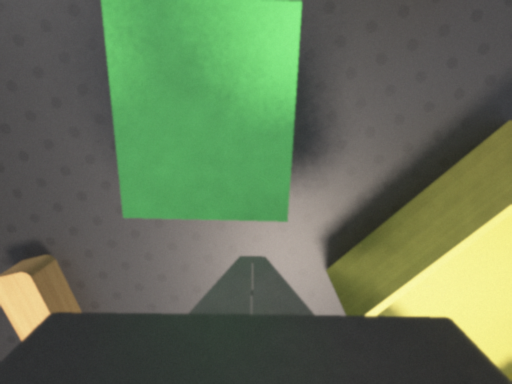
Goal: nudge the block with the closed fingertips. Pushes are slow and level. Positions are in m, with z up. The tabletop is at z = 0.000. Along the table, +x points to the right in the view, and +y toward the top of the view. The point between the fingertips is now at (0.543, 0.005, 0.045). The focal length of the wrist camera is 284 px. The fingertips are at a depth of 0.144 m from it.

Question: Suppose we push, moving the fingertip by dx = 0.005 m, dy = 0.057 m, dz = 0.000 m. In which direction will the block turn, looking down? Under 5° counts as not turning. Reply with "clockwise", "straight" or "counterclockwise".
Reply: counterclockwise

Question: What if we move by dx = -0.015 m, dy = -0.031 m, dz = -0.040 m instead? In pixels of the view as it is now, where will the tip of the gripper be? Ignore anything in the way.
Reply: (231, 274)

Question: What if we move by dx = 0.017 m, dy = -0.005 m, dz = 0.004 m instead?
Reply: (286, 277)
